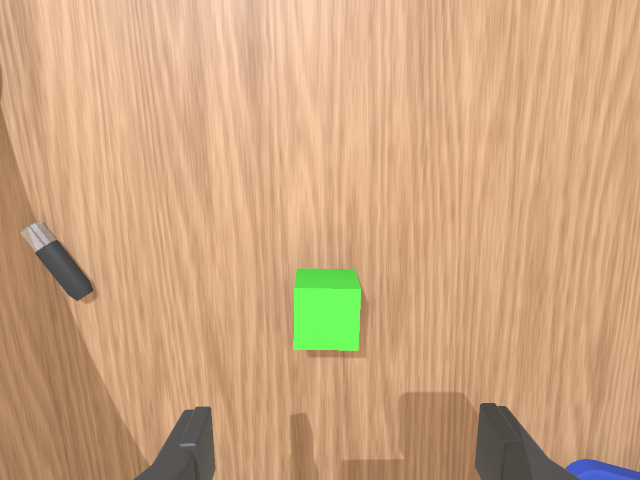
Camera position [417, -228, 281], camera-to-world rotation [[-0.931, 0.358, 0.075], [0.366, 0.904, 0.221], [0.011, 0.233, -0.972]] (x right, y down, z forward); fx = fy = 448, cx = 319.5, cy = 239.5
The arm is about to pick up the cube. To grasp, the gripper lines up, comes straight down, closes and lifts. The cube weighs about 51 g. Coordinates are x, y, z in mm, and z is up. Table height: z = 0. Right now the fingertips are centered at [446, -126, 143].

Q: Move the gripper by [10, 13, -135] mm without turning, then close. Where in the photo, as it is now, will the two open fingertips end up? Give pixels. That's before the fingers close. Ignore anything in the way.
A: [253, 321] and [395, 320]

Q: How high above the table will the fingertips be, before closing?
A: 8 mm

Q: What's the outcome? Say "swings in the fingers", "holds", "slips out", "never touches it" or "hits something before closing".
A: holds

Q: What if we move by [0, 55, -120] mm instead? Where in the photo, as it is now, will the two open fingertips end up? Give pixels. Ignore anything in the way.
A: [290, 382] and [435, 381]

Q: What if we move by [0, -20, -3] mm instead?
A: [191, 386] and [457, 384]
